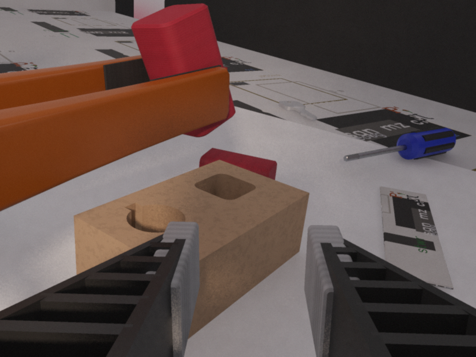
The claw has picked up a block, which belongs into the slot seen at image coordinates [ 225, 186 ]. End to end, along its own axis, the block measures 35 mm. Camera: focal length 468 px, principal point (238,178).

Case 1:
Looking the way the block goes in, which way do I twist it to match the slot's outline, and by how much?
Counterclockwise, 6°

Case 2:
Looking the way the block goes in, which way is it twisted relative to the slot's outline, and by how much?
Clockwise, 6°

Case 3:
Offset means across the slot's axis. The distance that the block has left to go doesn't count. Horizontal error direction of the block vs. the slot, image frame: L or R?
L

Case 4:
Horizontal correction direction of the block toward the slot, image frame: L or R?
R

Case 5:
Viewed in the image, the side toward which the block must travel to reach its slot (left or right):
Right

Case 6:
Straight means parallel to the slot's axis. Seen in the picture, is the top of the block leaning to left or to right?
left

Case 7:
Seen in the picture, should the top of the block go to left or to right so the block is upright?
right

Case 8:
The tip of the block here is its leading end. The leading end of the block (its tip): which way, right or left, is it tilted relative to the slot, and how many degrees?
Right, 19°

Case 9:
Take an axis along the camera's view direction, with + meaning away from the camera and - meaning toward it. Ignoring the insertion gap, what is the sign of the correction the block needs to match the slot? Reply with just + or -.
+

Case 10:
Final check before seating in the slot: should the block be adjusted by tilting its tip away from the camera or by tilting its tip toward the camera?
It should be adjusted by tilting its tip 9° toward the camera.

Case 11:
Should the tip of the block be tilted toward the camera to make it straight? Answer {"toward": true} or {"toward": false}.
{"toward": true}

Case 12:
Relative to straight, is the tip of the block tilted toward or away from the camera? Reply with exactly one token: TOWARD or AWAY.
AWAY
